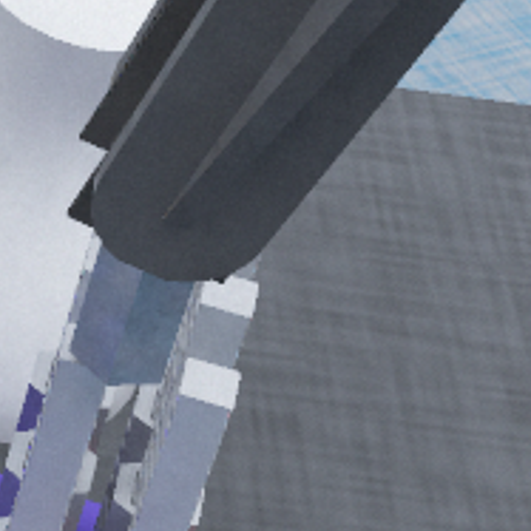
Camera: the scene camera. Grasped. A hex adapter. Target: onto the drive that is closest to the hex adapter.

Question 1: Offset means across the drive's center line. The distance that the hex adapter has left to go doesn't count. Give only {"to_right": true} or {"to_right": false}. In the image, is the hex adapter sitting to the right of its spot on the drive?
{"to_right": true}

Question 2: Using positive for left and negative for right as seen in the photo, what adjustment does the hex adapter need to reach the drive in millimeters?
+3.6 mm

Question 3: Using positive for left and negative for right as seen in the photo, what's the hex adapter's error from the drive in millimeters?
-3.6 mm

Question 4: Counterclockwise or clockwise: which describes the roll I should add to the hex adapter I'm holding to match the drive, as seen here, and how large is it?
Counterclockwise, 6°.
